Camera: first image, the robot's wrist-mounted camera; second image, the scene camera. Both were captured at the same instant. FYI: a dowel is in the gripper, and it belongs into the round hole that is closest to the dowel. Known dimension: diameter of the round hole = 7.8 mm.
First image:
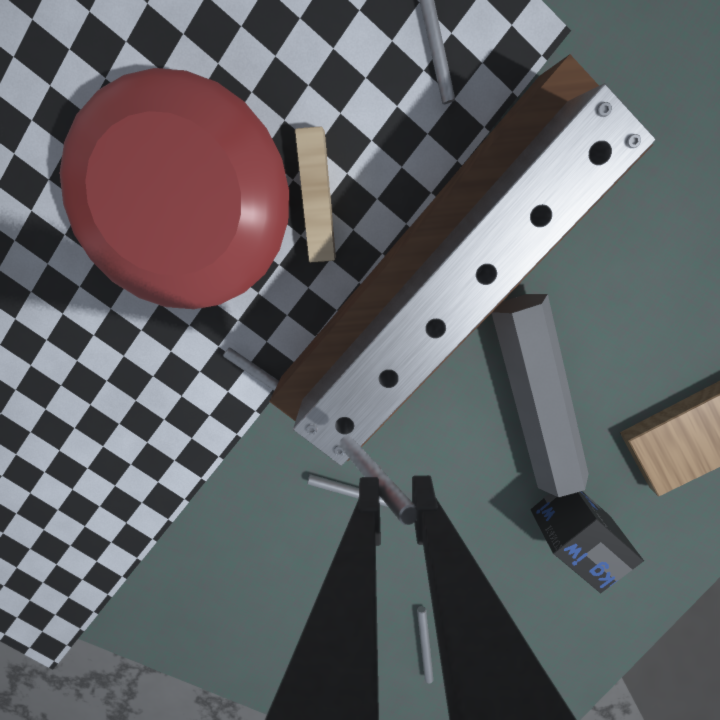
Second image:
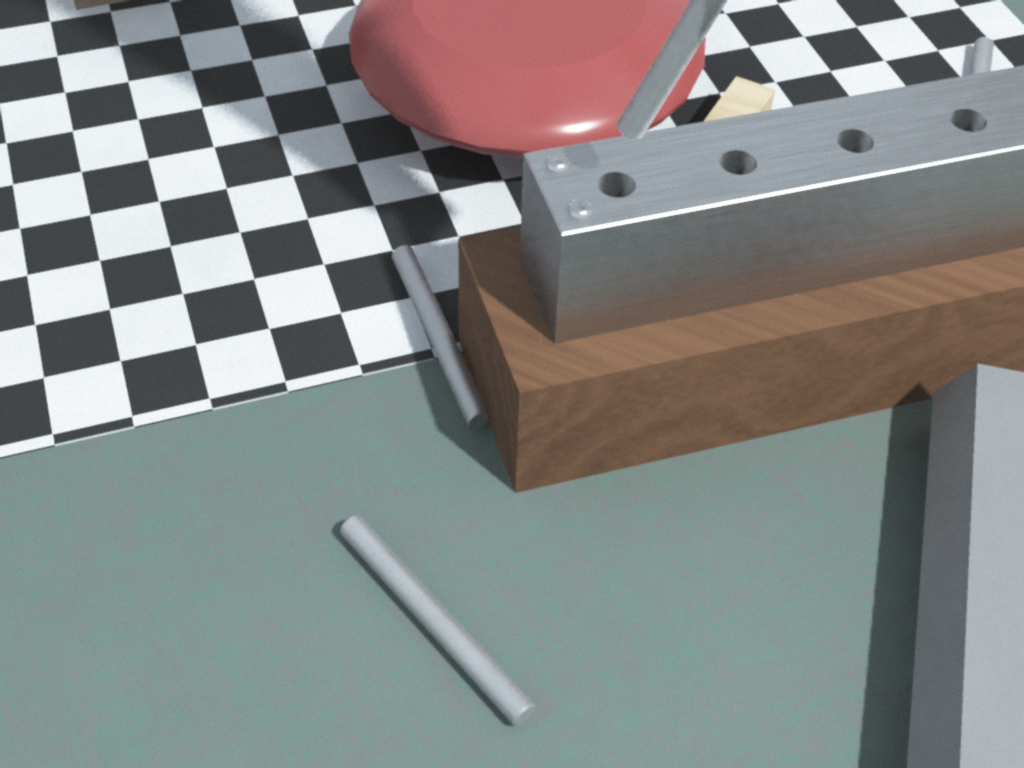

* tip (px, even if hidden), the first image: (346,442)
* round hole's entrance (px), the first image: (344,425)
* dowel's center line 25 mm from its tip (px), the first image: (368,467)
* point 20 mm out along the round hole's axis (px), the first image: (341,450)
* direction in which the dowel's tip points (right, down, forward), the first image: [-0.31, -0.17, 0.94]
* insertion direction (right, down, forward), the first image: [0.02, -0.31, 0.95]
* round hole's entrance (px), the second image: (616,184)
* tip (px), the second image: (629,130)
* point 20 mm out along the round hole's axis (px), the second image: (624,104)
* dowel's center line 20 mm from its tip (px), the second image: (676,54)
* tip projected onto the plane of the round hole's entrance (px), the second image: (623,187)
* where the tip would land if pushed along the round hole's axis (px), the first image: (348,425)
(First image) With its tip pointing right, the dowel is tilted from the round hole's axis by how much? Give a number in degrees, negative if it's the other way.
-17.9
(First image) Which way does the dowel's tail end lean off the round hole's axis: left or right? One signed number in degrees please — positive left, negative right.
-17.9
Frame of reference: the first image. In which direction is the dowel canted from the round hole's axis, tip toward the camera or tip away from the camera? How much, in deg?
10.1° away
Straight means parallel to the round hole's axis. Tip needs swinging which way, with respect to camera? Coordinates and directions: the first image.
Toward the camera.
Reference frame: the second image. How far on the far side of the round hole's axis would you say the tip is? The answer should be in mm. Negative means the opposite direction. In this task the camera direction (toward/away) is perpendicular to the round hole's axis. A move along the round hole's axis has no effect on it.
-0.5
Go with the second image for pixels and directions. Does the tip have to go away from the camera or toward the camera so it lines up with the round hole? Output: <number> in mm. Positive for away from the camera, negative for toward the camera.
0.5
